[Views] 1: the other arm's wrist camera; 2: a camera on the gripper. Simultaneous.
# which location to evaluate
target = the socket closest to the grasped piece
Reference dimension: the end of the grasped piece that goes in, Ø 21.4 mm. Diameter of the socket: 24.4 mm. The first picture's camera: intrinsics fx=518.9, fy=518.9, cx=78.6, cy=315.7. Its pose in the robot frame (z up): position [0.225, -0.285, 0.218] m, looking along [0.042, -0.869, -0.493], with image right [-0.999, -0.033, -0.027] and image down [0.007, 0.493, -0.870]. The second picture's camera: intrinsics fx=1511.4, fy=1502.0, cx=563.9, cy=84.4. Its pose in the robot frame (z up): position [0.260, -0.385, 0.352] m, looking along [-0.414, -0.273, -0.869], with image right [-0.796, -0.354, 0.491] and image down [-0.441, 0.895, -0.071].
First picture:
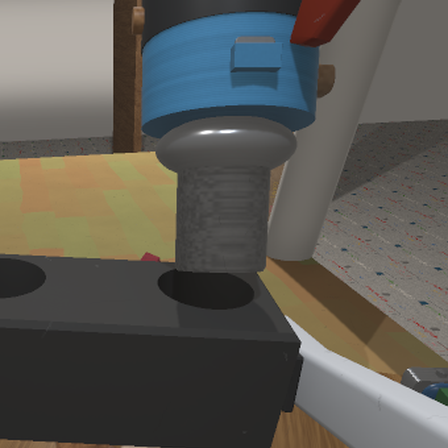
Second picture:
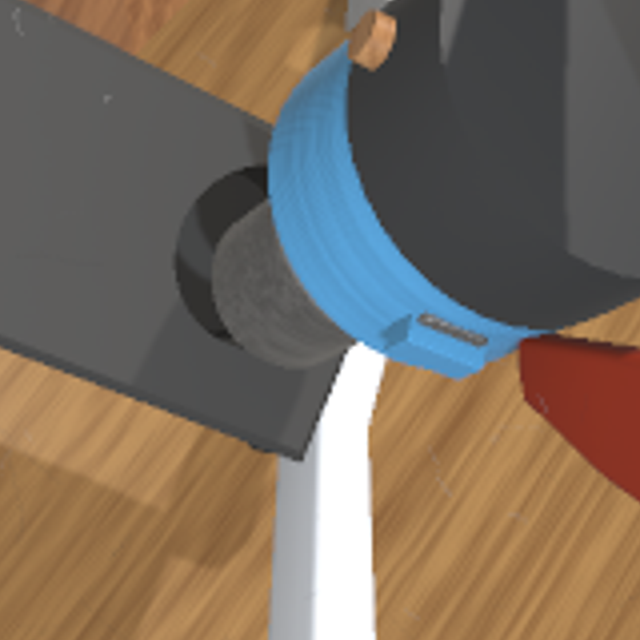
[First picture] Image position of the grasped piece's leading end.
(219, 270)

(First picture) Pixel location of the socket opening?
(205, 286)

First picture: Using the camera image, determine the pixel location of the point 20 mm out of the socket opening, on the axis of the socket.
(218, 210)

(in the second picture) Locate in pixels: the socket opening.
(265, 256)

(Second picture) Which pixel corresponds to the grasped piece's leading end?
(285, 288)

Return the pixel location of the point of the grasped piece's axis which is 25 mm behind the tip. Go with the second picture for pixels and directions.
(385, 226)

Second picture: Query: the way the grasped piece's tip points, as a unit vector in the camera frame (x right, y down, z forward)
[-0.60, 0.39, 0.70]

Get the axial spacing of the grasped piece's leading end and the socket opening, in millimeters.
6.2

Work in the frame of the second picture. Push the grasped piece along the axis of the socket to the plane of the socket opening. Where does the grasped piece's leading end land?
(267, 285)

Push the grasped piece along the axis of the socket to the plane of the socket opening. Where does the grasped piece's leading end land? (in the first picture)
(215, 292)

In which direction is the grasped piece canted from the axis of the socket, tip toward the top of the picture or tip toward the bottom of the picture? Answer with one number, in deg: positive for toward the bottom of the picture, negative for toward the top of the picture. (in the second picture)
21

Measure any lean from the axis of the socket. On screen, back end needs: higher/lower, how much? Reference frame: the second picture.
Lower, 21°

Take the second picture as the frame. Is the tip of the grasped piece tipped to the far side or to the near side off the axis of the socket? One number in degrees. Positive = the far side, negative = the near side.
-3

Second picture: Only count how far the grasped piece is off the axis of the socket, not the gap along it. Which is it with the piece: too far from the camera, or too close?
Too far from the camera, 1.0 mm.

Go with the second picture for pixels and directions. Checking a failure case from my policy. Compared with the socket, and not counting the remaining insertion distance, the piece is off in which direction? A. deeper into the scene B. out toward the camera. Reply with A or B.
A

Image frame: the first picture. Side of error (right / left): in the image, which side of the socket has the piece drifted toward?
Right

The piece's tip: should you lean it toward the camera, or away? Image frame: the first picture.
away
